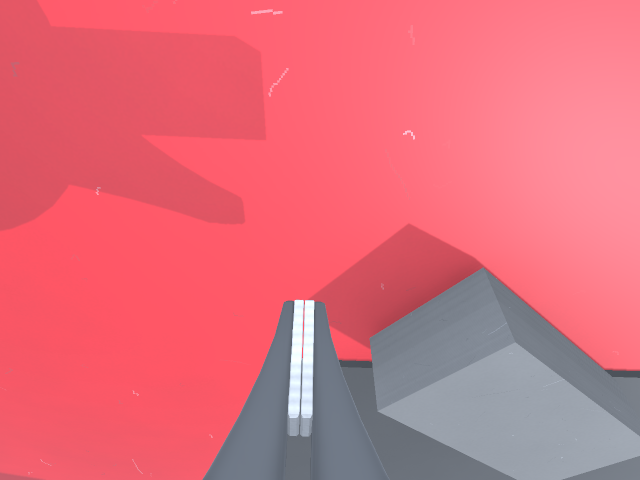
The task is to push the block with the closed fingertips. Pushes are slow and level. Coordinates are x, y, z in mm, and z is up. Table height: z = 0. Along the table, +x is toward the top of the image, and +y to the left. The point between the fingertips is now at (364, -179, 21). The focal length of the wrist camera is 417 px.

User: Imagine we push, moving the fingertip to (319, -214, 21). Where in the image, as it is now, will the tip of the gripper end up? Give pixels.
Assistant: (424, 408)

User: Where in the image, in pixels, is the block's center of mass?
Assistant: (512, 393)

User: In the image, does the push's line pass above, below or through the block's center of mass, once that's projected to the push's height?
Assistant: Below it

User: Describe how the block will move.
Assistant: It slides, and turns counterclockwise by about 10° (seen from above).
